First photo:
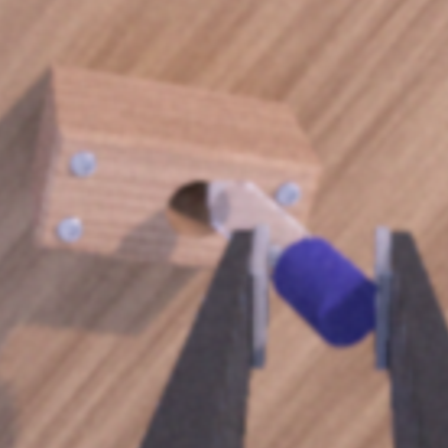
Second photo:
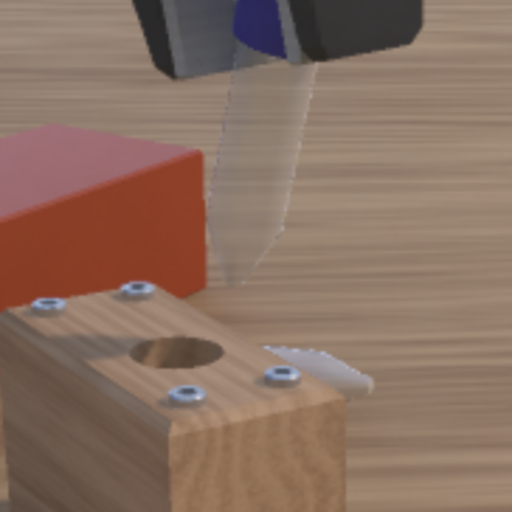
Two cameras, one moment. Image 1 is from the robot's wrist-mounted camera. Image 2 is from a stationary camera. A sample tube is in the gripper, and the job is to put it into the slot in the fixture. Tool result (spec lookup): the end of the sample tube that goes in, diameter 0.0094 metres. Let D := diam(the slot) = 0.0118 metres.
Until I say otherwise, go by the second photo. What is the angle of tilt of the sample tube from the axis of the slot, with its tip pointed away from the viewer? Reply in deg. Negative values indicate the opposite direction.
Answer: 12
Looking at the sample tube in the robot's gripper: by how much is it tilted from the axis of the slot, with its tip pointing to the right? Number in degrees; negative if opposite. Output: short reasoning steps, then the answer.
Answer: Tip at [232, 282]
30 mm back along its center line: [276, 57]
If it were straight, that would be at [226, 35]
The difference has a component of 48.8 px to the right
At about 8.64 px/mm, that's 48.8 / 8.64 = 5.6 mm
Its back end leans asin(5.6 / 30) = 11° that way, so its tip points to the left
Answer: -11
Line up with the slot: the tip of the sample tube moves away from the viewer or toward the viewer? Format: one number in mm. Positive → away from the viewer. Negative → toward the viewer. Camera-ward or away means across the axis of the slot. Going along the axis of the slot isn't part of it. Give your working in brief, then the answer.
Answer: The second photo: tip at [232, 282], slot at [176, 352]
The first photo: tip at [214, 187], slot at [198, 209]
Let g be the gap along the axis, d the offset away from the second photo's camera, and s the offset to the right in the second photo
s ≈ 7.2 mm
In the second photo it looks 8.4 mm out along the axis: 0.94 g + 0.34 d - 0.01 s = 8.4
In the first photo it looks -2.8 mm out along the axis: 0.46 g - 0.74 d - 0.49 s = -2.8
Solving: g = 7.6 mm, d = 3.8 mm
Answer: -3.8
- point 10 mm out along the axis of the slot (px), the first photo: [206, 234]
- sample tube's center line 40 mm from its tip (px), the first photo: [328, 292]
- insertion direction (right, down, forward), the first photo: [-0.22, -0.41, 0.88]
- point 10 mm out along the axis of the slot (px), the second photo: [173, 274]
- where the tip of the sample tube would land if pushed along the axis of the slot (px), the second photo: [233, 341]
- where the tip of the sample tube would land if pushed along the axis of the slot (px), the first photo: [208, 169]
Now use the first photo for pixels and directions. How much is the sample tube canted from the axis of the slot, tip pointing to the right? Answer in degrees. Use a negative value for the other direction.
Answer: -16
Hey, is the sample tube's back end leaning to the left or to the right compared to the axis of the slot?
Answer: right
